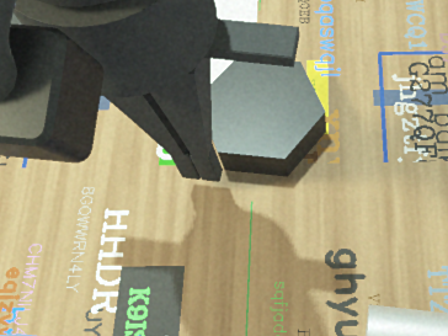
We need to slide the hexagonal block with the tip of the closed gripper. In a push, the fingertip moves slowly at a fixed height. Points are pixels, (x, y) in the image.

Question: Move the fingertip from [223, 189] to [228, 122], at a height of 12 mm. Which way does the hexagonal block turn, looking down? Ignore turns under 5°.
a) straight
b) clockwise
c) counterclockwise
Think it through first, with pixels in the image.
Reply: In the image, it goes mostly up.
The center of mass is at [262, 115].
The push's line passes left of the center of mass.
Pushing up, left of the center of mass, turns it clockwise.
Answer: b
